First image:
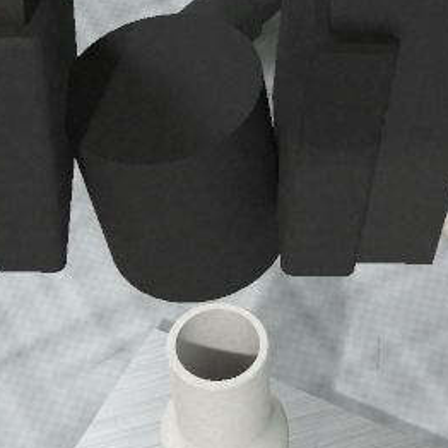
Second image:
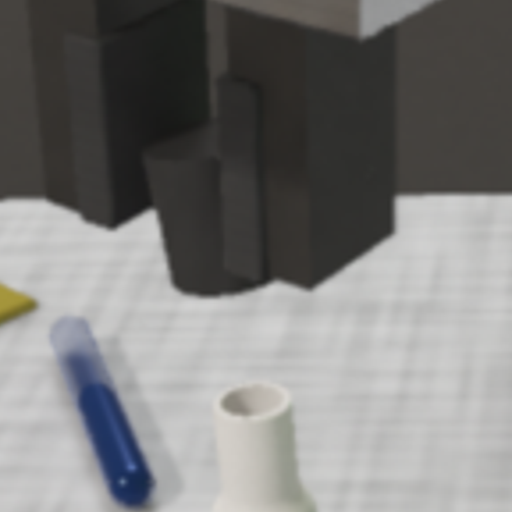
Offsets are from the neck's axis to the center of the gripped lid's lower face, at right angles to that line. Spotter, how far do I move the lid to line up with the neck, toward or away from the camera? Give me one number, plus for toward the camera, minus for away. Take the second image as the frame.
+0.9 mm
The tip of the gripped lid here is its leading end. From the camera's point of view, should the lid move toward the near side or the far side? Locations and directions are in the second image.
Toward the near side.
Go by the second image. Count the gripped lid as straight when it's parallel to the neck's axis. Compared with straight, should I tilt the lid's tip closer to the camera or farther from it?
Farther from the camera.
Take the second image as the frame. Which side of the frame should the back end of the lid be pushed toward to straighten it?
Right
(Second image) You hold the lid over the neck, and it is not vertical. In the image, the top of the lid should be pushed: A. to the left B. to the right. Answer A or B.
B
